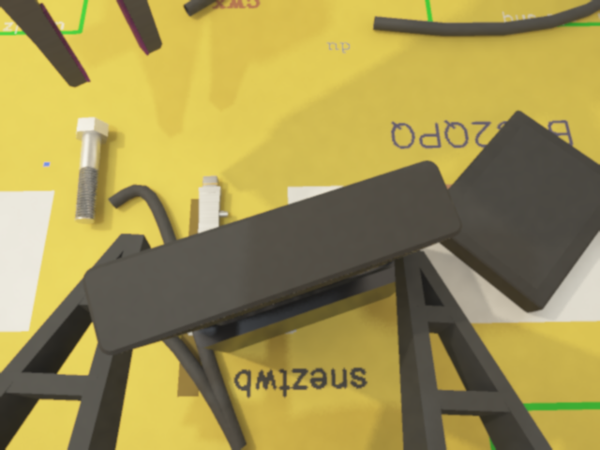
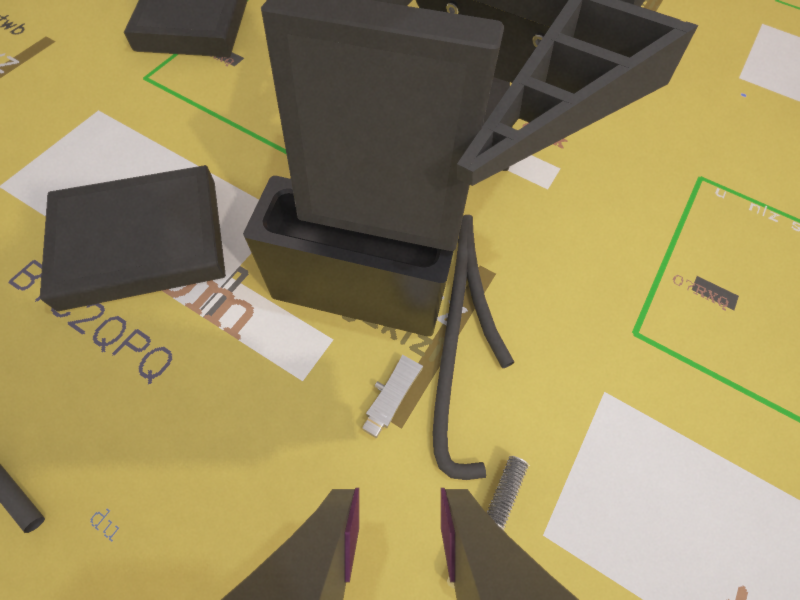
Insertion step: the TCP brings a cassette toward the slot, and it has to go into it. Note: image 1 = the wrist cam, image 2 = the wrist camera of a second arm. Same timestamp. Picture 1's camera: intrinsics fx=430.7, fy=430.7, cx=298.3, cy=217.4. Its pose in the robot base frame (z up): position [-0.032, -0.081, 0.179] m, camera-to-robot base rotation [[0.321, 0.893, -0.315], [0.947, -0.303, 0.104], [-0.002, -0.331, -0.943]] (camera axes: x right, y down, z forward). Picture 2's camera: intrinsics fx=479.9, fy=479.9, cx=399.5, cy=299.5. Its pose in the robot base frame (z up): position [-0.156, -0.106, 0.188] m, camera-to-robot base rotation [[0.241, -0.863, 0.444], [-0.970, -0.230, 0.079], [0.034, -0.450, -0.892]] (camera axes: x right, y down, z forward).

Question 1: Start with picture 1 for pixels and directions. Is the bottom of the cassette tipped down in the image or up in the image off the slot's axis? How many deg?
Up, 7 degrees
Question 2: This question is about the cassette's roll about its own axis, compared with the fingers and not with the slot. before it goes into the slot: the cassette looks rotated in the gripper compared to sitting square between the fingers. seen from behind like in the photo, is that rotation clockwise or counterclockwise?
counterclockwise
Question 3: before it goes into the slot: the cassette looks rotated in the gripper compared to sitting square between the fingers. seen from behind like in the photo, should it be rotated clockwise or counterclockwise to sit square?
clockwise
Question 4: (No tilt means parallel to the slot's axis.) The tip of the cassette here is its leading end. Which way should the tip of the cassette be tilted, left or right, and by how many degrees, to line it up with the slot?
Right, 4 degrees
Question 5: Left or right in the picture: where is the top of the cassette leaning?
Right
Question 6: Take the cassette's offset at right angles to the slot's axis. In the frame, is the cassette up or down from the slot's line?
It's down from the line in the frame.
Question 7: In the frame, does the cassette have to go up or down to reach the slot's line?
It has to go up in the frame.
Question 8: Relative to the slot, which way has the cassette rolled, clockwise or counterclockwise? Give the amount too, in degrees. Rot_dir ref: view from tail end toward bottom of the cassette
Counterclockwise, 1 degree
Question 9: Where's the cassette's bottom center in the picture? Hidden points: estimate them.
[275, 280]
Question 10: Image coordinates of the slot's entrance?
[299, 265]
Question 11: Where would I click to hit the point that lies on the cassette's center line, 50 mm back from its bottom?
[278, 264]
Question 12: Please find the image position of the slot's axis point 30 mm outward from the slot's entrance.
[298, 237]
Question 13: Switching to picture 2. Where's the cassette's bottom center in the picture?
[379, 223]
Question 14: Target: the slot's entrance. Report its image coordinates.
[353, 226]
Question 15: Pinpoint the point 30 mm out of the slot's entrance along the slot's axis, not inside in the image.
[348, 167]
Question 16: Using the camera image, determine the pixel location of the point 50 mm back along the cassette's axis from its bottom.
[381, 92]
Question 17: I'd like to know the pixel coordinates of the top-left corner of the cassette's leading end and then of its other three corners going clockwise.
[309, 197], [458, 227], [453, 251], [298, 219]
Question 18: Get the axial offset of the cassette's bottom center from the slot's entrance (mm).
1.4 mm
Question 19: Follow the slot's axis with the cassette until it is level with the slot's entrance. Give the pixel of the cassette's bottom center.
[379, 225]
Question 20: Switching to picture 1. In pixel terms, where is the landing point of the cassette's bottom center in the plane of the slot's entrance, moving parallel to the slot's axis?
[275, 281]
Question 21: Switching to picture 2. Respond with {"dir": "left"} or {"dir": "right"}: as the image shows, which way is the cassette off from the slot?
{"dir": "right"}
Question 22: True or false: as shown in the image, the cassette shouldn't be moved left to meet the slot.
False
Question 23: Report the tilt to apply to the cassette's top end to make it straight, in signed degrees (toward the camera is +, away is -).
+8°
